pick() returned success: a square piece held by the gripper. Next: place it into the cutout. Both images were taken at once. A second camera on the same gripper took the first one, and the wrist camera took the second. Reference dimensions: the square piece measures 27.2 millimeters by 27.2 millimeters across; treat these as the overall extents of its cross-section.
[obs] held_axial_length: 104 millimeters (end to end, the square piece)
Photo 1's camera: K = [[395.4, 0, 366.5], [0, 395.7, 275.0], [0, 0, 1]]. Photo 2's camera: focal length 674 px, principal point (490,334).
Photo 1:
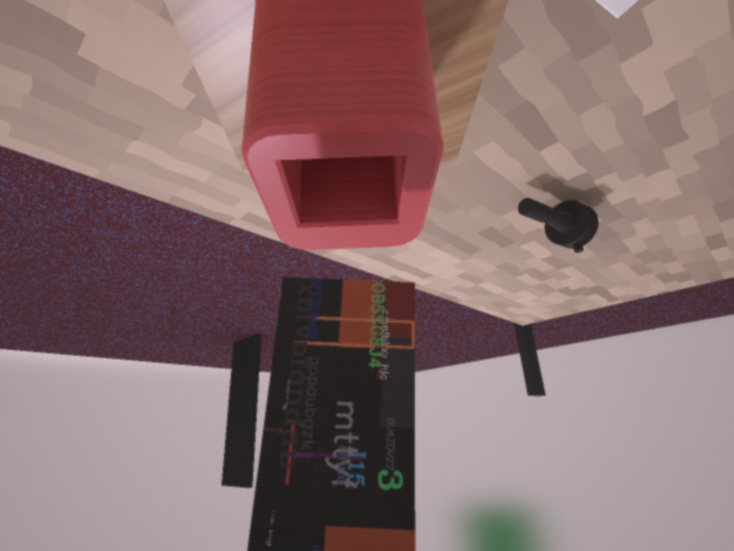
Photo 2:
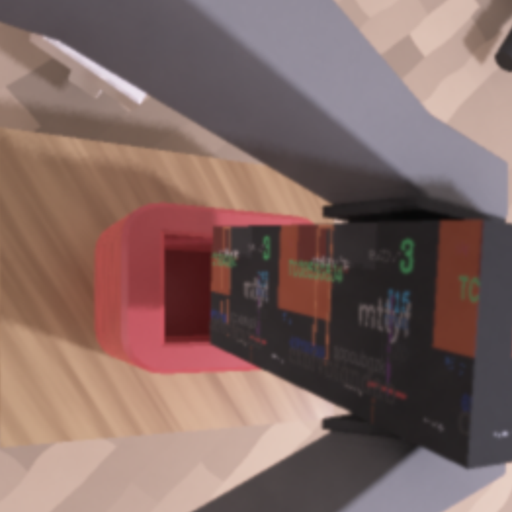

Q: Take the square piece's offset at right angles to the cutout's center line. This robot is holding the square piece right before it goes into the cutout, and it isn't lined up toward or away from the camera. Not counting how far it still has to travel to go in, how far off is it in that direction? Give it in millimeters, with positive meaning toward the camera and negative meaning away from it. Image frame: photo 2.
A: -4.2 mm

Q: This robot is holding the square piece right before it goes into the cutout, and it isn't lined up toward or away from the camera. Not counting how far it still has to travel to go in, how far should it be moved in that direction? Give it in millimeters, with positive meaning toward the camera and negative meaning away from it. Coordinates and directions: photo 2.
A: +4.2 mm

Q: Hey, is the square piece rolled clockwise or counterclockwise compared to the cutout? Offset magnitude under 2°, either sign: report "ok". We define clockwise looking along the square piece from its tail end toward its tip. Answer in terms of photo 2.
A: ok
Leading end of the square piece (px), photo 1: (351,300)
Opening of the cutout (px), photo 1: (346,196)
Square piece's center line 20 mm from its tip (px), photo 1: (346,387)
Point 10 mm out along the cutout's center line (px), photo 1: (347,231)
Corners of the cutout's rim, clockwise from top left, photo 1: (279,162), (407,158), (398,222), (300,226)
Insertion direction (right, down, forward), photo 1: [-0.04, -0.92, 0.38]
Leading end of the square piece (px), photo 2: (270,287)
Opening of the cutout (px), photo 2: (222,290)
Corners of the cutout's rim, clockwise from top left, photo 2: (165,233), (273,241), (273,341), (165,342)
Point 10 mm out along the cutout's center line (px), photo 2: (232,289)
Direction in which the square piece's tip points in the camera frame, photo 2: [-0.60, -0.12, 0.79]
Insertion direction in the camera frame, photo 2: [-0.60, -0.03, 0.80]
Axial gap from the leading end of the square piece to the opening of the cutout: 26.2 mm
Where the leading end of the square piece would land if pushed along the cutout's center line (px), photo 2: (237,289)
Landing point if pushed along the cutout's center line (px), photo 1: (348,205)
